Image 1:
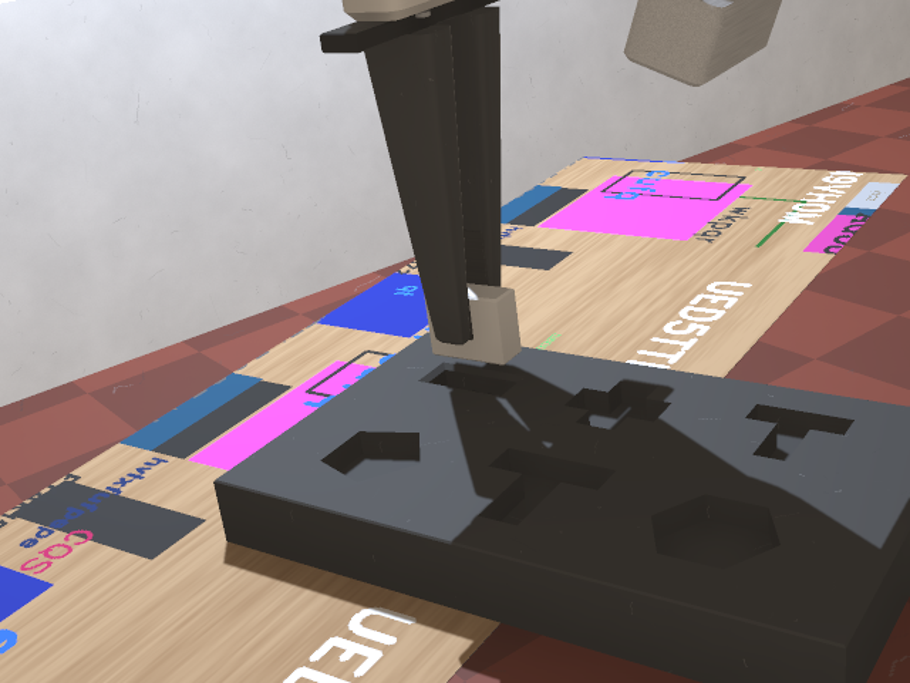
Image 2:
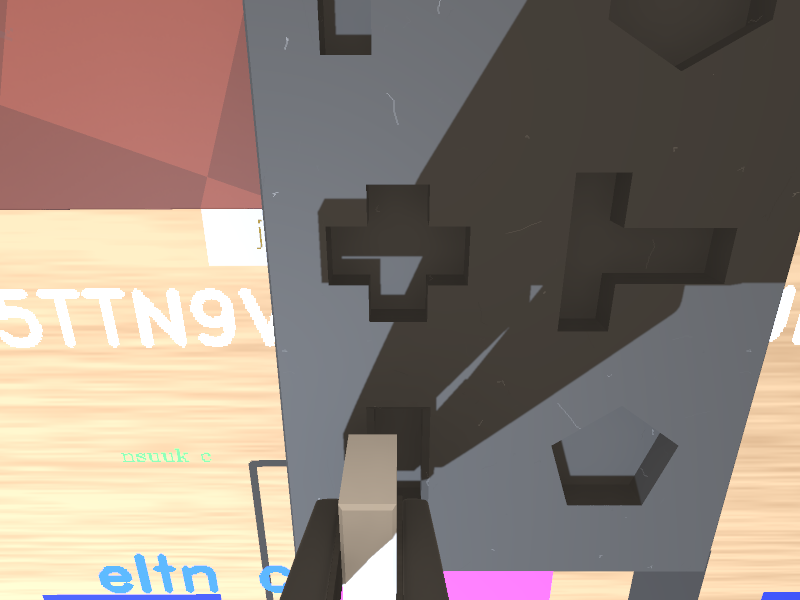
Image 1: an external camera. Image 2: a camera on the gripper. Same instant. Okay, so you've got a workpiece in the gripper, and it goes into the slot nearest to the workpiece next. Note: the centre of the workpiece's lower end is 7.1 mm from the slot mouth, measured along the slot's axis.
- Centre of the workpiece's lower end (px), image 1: (477, 354)
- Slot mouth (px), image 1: (471, 378)
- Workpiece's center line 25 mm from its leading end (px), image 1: (468, 292)
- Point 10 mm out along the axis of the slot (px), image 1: (468, 354)
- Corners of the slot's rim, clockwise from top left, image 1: (425, 379), (444, 365), (517, 377), (499, 393)
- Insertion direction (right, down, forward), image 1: [0.12, 0.91, 0.40]
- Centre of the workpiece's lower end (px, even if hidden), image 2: (374, 481)
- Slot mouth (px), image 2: (398, 462)
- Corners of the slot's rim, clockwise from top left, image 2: (373, 413), (423, 413), (421, 508), (375, 508)
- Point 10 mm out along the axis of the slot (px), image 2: (398, 487)
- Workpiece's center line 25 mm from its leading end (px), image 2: (369, 558)
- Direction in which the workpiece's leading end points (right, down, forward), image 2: [0.00, -0.36, 0.93]
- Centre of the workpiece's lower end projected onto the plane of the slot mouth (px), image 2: (375, 464)
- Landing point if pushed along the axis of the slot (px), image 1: (479, 371)
